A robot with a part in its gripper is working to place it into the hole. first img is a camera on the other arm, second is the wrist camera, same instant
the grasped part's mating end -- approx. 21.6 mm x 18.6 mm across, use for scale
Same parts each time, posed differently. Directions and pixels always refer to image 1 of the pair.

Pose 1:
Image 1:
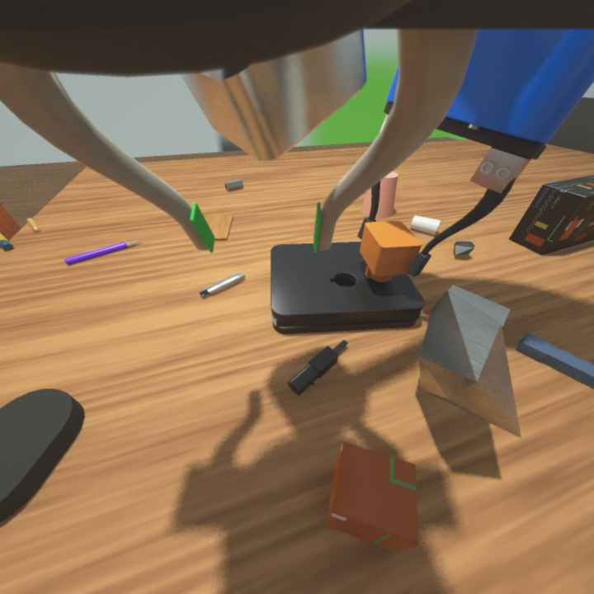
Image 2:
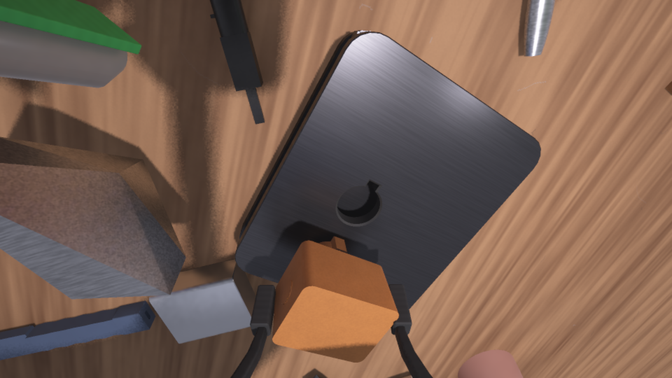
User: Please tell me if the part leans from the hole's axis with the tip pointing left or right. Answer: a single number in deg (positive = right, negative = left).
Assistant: 0
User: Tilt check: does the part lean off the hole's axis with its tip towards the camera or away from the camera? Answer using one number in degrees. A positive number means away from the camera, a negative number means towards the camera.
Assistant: 0
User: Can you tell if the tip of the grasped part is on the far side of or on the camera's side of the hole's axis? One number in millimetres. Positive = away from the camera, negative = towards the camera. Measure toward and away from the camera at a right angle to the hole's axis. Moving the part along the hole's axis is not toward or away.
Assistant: 10.3
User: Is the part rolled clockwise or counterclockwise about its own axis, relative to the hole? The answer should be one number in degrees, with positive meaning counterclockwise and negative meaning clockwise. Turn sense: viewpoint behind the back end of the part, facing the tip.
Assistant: 2
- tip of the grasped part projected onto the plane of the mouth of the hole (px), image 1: x=379, y=278

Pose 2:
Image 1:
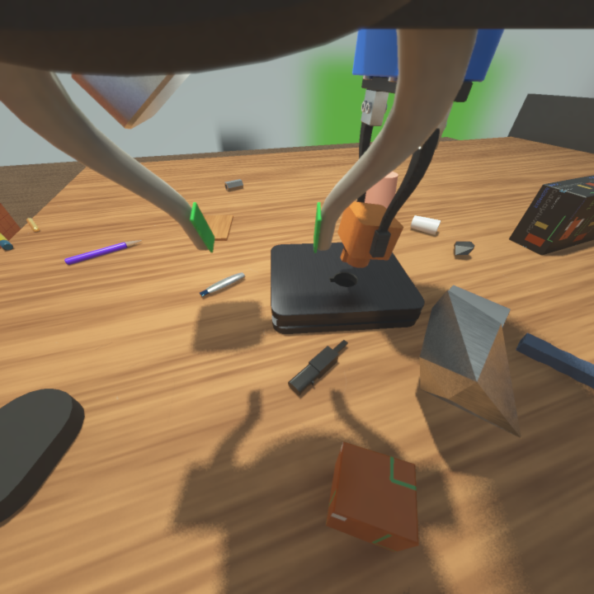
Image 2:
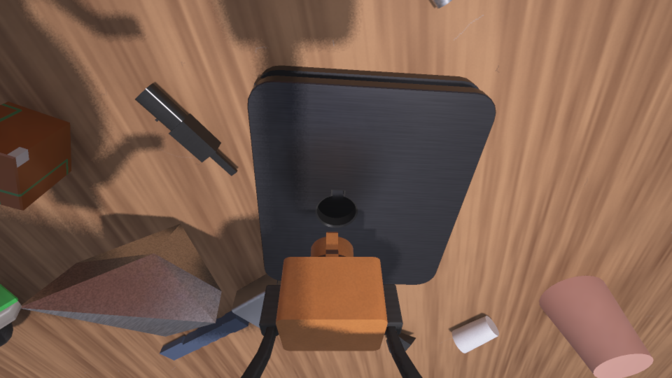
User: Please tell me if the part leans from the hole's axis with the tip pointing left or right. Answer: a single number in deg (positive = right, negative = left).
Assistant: -8
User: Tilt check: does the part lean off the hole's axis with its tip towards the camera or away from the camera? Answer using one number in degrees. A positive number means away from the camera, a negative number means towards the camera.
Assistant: -3
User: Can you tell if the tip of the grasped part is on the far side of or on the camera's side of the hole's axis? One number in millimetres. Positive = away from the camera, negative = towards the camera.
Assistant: -0.1
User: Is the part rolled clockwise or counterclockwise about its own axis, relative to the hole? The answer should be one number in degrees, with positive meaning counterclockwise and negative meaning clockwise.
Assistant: 3
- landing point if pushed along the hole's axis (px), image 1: x=352, y=280

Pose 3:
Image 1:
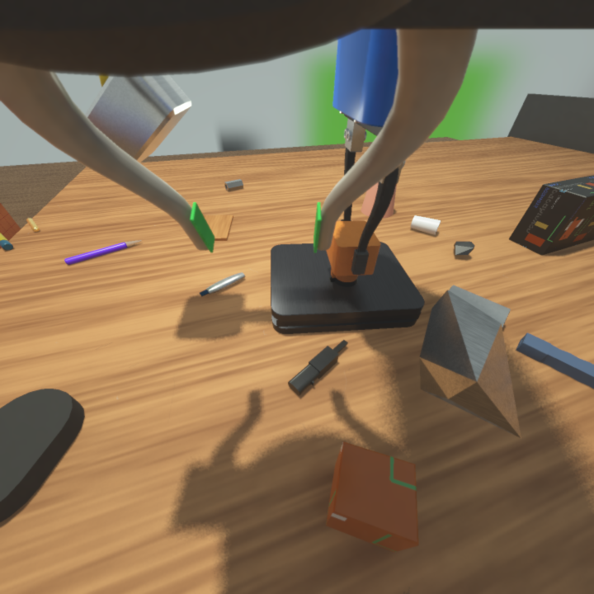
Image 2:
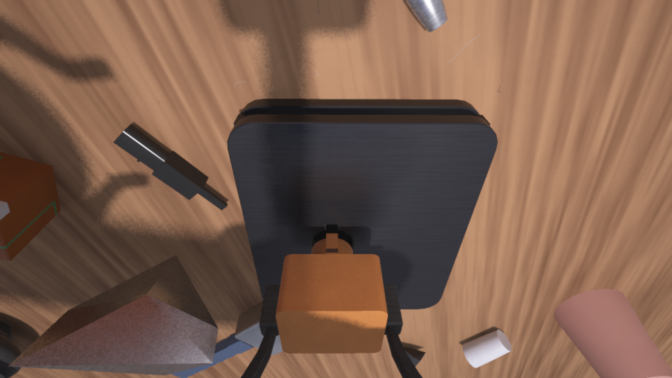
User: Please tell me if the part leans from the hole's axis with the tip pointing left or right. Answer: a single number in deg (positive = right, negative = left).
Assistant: 0
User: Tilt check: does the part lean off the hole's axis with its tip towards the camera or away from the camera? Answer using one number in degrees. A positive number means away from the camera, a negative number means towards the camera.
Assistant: 0
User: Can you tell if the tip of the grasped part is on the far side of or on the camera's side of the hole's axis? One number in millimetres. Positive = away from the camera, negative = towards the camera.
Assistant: 0.0
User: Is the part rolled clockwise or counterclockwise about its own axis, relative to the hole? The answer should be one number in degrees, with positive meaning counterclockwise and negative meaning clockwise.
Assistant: 0
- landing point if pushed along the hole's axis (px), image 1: x=345, y=279

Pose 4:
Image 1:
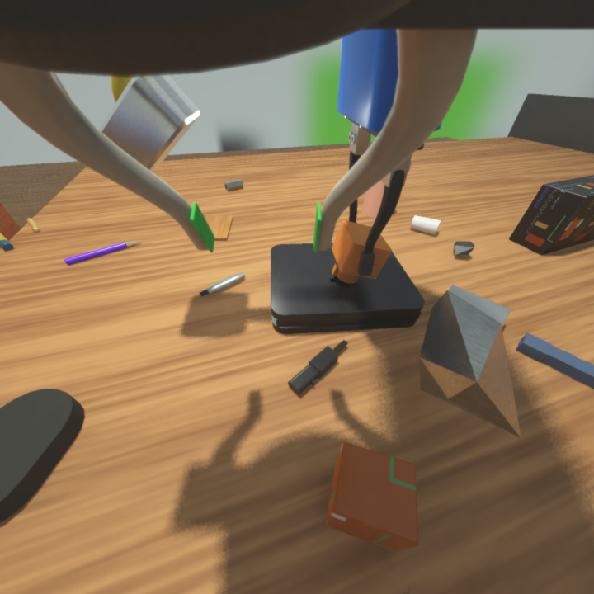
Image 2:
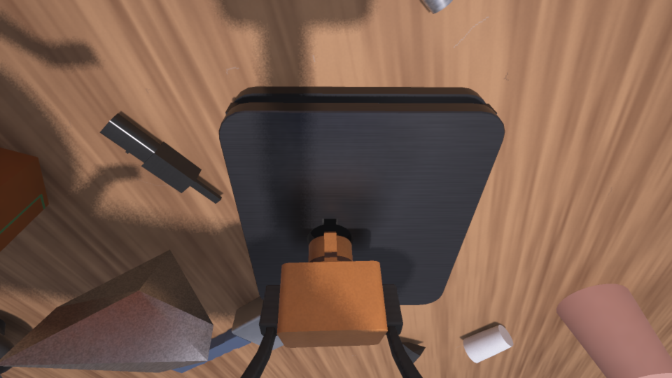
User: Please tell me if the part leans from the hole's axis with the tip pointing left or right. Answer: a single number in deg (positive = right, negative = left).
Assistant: -14
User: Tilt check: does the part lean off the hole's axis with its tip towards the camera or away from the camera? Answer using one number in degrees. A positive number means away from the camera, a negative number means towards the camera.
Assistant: -6
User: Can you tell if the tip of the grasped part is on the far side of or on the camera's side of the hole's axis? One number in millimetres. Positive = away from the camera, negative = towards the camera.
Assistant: 0.0
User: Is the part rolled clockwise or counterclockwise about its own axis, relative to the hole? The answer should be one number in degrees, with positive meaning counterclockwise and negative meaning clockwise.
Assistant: 0
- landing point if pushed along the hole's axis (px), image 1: x=345, y=279

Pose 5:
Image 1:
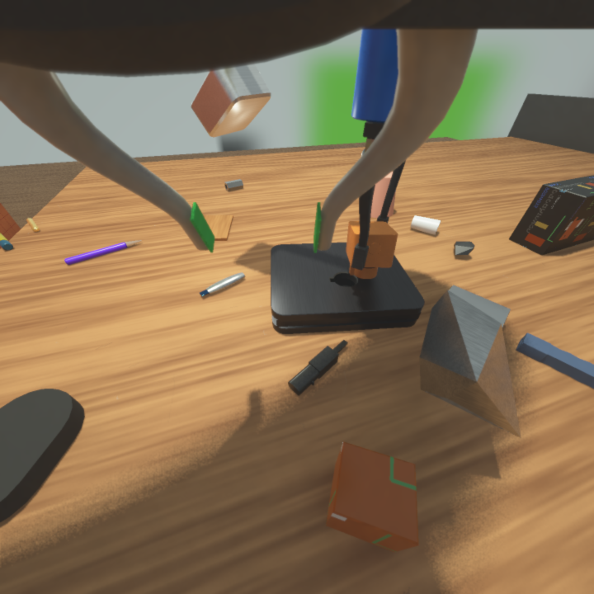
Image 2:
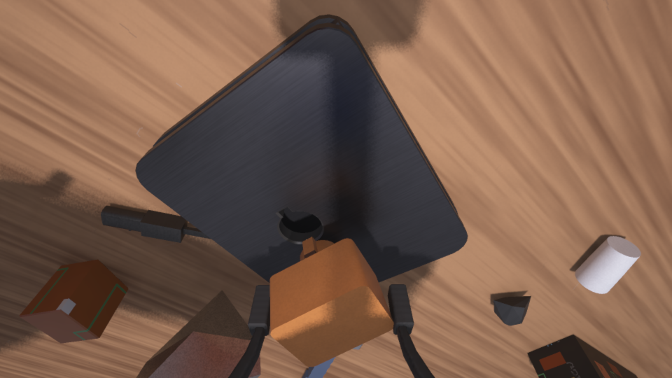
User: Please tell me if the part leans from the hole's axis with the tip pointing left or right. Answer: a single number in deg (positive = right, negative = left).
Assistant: 4
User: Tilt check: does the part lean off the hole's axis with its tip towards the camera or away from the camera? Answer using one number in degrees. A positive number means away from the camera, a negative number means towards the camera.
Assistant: -11
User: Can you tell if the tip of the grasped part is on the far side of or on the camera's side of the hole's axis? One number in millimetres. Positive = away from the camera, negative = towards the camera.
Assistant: 5.2
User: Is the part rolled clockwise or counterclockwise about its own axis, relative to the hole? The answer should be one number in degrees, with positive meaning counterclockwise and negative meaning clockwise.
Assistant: -8
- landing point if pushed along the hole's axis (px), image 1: x=363, y=278

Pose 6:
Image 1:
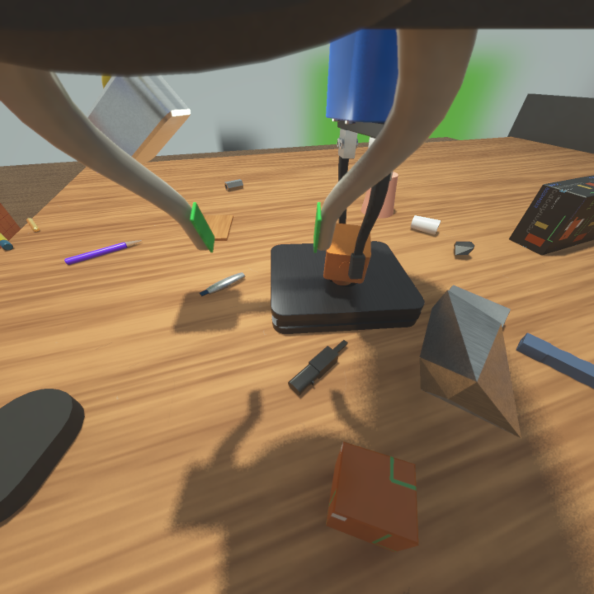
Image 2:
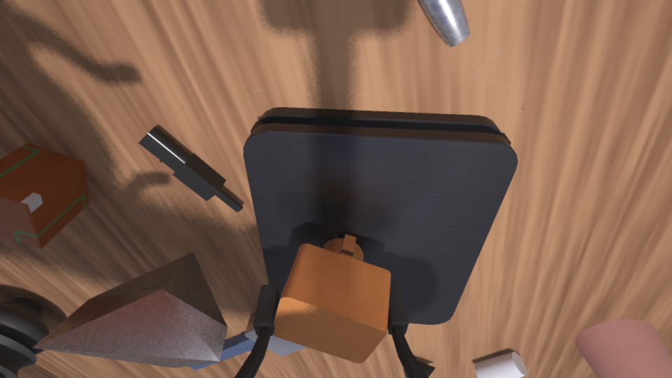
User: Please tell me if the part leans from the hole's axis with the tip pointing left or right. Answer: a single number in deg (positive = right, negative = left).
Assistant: -2
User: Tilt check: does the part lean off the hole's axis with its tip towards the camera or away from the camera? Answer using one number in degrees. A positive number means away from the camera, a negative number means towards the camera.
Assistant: 6
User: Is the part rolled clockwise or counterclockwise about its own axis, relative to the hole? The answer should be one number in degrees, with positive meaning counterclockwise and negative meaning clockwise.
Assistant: -15
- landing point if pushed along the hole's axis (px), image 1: x=341, y=278
